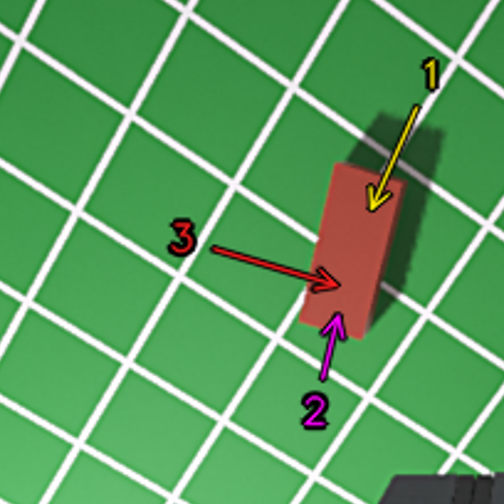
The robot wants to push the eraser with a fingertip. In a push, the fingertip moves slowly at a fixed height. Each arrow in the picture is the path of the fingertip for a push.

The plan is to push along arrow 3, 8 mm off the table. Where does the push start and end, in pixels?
From (213, 249) to (336, 285)

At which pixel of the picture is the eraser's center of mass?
(353, 251)

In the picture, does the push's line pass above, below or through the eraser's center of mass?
Below it

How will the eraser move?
It slides, and turns counterclockwise by about 35° (seen from above).
